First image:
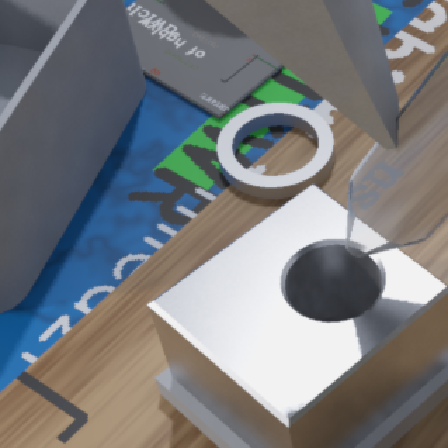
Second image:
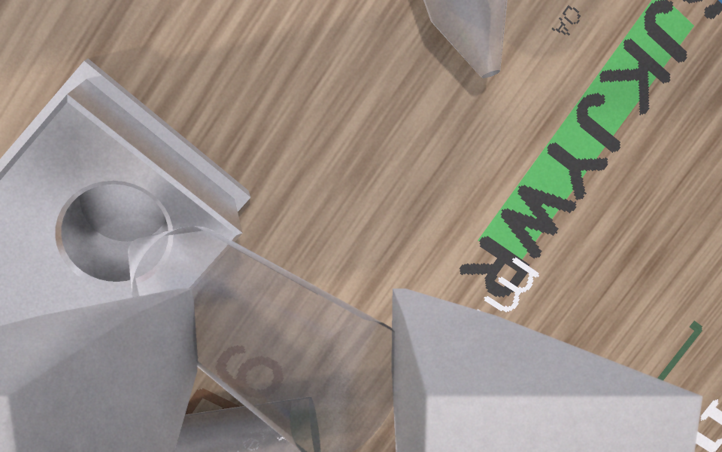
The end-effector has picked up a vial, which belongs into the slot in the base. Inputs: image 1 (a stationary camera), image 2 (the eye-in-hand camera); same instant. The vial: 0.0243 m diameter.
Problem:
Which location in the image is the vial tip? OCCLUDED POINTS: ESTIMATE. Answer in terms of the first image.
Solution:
[356, 247]
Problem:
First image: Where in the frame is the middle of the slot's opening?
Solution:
[333, 279]
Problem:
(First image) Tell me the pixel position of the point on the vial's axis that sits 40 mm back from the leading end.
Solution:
[429, 160]
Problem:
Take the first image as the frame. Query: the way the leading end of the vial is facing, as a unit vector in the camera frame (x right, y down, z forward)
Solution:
[-0.52, 0.46, 0.72]
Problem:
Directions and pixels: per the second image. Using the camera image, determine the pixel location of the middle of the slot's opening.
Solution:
[115, 235]
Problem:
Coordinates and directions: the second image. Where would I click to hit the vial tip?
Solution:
[140, 250]
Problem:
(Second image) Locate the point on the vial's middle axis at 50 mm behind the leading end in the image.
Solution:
[259, 330]
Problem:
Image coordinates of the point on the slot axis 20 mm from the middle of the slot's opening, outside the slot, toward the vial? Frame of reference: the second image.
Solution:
[107, 262]
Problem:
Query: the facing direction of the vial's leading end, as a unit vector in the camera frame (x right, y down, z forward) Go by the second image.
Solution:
[-0.66, -0.28, 0.70]
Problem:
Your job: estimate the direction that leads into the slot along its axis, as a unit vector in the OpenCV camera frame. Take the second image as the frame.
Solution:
[-0.22, -0.29, 0.93]
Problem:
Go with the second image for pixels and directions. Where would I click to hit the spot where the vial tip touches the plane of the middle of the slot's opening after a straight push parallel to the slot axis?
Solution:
[143, 232]
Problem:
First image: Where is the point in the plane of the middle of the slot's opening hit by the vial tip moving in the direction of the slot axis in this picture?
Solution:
[359, 279]
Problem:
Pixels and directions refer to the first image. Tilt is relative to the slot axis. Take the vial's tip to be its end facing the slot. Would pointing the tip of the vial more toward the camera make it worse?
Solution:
No
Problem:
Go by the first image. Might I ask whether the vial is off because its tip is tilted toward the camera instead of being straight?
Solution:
No
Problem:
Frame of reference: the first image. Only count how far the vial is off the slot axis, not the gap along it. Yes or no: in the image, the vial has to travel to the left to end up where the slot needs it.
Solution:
Yes
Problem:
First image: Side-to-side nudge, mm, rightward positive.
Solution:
-6.8 mm
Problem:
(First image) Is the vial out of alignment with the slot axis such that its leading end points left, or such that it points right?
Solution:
Left
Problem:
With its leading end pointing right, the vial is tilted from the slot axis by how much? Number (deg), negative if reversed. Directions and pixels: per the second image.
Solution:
-28
